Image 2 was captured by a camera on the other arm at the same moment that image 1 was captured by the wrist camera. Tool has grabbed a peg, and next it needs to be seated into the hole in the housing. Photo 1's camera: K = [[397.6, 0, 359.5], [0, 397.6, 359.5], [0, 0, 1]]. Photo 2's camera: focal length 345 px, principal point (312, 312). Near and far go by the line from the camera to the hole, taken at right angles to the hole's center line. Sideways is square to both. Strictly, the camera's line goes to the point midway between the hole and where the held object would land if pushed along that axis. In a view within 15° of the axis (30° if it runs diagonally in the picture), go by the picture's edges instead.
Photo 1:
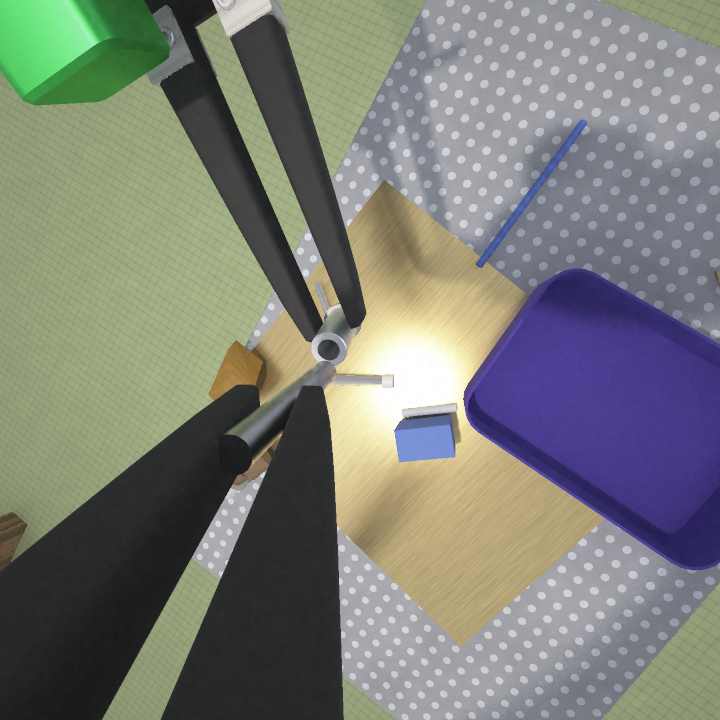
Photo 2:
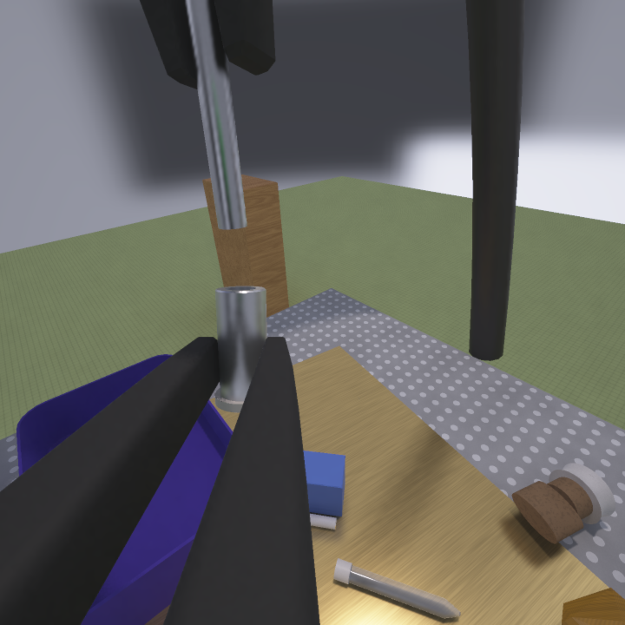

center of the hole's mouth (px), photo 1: (328, 350)
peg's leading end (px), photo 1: (325, 372)
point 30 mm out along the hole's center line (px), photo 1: (308, 389)
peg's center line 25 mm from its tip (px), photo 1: (301, 393)
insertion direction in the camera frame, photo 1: [0.13, -0.42, 0.90]
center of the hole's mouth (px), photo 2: (240, 288)
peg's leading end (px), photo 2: (232, 226)
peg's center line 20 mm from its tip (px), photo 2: (222, 145)
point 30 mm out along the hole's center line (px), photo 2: (236, 174)
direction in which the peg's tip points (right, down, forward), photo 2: [0.04, 0.92, 0.40]
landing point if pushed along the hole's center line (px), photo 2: (235, 287)
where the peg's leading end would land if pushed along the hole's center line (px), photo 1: (334, 351)
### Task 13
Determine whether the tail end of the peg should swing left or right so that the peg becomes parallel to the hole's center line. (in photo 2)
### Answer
right
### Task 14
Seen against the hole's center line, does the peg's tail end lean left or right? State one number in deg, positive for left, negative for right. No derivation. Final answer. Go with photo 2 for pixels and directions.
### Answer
+5
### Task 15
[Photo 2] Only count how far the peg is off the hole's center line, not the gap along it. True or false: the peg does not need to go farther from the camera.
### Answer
True
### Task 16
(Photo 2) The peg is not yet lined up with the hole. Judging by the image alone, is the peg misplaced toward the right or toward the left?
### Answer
Toward the left
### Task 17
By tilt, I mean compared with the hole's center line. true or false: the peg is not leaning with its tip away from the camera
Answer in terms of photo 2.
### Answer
false
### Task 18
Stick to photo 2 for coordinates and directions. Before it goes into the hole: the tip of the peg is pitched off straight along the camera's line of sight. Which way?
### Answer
Away from the lens
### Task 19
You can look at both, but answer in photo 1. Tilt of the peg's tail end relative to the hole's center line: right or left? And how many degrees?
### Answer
left, 8°
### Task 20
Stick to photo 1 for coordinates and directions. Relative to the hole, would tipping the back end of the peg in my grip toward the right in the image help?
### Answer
Yes
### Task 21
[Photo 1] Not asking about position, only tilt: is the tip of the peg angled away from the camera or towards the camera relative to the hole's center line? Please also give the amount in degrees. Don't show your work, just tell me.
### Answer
away, 11°
